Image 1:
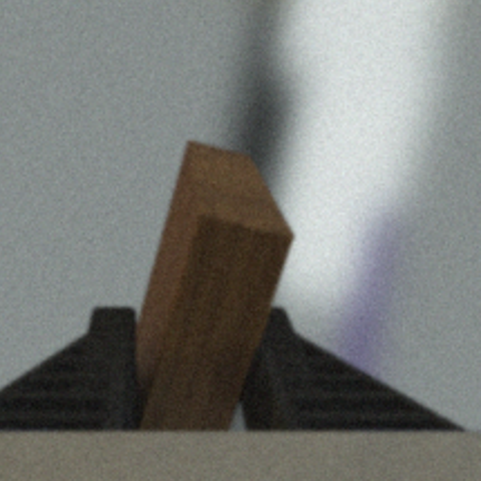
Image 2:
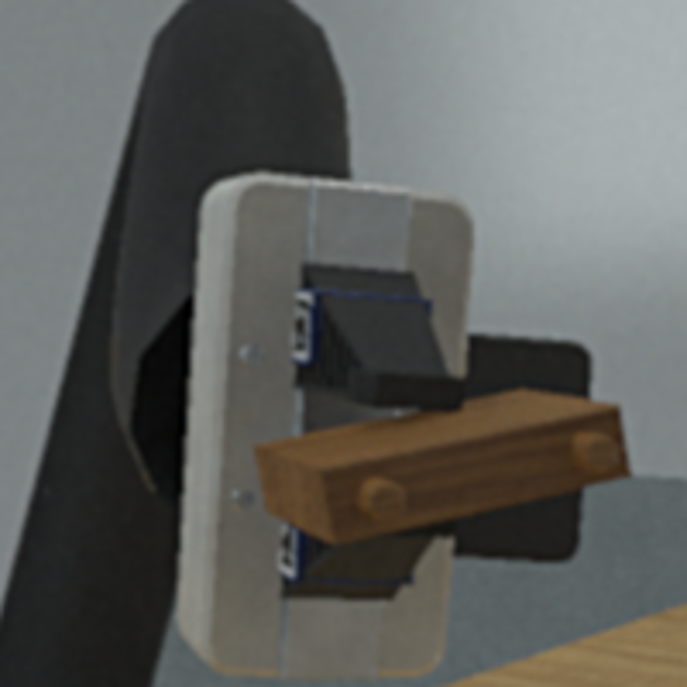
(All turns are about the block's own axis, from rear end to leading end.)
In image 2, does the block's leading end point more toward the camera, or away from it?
Toward
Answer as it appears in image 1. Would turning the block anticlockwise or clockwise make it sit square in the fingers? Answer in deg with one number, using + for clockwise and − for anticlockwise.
-15
